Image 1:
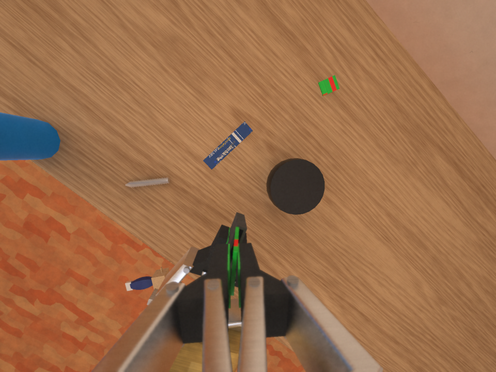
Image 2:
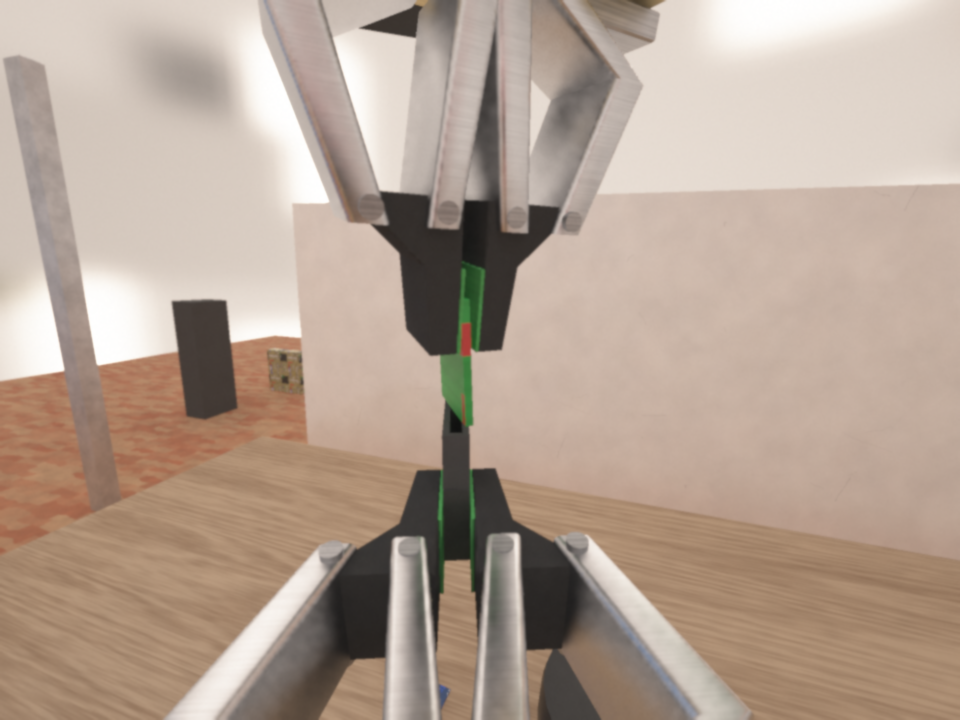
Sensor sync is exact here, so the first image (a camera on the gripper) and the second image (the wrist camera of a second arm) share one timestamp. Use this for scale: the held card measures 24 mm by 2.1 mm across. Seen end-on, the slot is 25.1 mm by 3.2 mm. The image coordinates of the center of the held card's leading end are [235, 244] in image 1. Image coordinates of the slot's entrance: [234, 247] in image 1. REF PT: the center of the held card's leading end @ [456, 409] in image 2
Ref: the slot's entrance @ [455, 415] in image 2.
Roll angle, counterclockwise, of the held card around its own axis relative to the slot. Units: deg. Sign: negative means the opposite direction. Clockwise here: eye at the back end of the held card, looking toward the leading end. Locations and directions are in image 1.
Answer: 16
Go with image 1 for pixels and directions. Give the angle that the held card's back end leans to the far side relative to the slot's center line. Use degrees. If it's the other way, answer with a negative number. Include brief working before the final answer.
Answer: If it were straight, the held card would be seen about 23° from end-on
It's seen about 26° from end-on
Its back end leans 26 - 23 = 3° to the far side, so its leading end points to the near side
Answer: 3
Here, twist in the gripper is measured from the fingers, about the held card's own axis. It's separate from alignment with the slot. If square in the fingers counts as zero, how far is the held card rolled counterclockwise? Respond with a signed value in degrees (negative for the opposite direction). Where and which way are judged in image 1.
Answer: -5
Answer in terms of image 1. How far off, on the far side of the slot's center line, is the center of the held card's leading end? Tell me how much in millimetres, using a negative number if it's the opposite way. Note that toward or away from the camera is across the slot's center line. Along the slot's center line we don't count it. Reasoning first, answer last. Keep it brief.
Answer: Image 1: leading end at [235, 244], slot at [234, 247]
Image 2: leading end at [456, 409], slot at [455, 415]
Let g be the gap along the axis, d the offset away from image 1's camera, and s the offset to the right in image 1
s ≈ 1.0 mm
In image 1 it looks -1.7 mm out along the axis: 0.41 g + 0.91 d - 0.01 s = -1.7
In image 2 it looks 1.6 mm out along the axis: 0.94 g - 0.32 d + 0.13 s = 1.6
Solving: g = 0.8 mm, d = -2.2 mm
Answer: -2.2
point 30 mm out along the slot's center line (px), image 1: [234, 272]
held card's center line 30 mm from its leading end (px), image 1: [233, 271]
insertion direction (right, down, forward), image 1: [-0.07, -0.13, 0.99]
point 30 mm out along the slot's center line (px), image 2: [454, 304]
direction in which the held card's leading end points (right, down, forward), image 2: [0.02, 0.96, 0.27]
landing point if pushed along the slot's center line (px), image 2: [456, 412]
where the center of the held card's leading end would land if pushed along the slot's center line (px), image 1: [235, 243]
